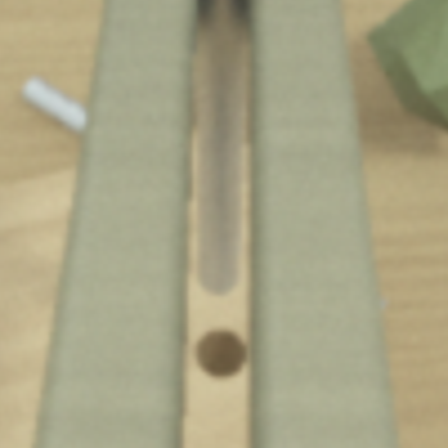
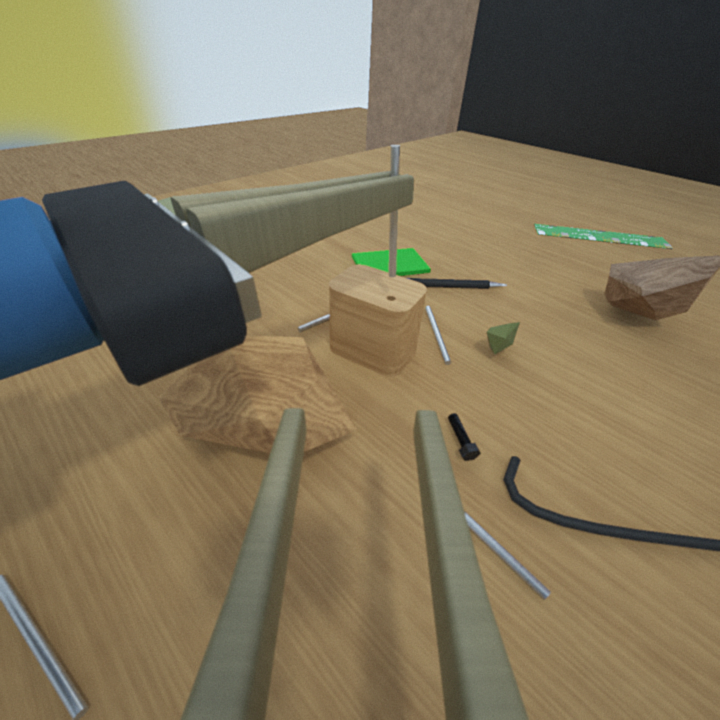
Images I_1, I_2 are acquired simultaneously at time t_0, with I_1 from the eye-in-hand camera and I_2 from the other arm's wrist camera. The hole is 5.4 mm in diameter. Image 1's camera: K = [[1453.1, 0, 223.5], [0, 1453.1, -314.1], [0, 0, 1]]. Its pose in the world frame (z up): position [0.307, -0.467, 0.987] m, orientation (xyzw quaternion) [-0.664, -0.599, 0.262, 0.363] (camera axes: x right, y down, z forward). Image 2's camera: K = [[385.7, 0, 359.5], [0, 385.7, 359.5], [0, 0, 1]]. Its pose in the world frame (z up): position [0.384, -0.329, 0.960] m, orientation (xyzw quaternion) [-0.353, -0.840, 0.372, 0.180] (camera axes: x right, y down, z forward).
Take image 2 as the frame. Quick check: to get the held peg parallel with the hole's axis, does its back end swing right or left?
right
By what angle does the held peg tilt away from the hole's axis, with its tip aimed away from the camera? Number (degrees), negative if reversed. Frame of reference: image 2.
-2
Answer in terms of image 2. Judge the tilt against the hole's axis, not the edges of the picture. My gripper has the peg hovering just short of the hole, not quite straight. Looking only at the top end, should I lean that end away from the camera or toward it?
Toward the camera.
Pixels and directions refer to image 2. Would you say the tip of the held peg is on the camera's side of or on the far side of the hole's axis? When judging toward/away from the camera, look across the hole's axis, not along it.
far side
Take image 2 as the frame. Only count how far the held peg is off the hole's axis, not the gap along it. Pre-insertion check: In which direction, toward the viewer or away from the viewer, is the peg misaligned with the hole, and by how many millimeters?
Away from the viewer, 1.3 mm
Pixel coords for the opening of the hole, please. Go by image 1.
(221, 353)
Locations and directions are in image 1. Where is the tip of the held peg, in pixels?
(218, 275)
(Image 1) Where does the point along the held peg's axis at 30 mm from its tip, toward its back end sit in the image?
(221, 90)
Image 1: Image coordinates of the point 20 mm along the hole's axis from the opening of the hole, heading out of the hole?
(239, 244)
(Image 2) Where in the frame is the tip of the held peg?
(392, 275)
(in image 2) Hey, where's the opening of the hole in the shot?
(391, 298)
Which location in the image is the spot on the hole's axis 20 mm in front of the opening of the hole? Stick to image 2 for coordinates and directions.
(394, 266)
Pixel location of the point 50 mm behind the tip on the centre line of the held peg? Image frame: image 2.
(394, 178)
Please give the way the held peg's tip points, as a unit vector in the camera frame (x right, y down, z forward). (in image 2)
[0.03, 0.78, 0.63]
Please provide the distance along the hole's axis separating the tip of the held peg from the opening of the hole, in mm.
13.6 mm
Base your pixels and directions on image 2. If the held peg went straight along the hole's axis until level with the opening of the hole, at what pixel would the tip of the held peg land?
(390, 296)
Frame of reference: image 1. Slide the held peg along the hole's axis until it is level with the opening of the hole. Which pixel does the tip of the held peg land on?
(207, 348)
